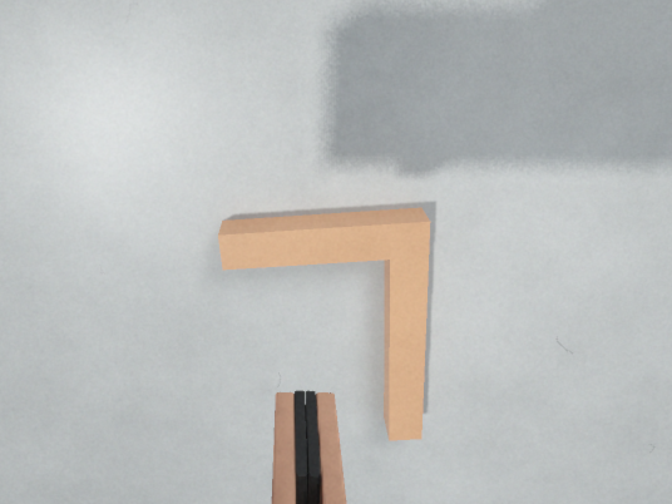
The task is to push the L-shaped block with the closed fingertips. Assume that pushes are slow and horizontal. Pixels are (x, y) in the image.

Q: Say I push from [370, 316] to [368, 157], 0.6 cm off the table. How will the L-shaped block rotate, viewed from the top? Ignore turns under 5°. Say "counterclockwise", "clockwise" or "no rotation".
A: no rotation
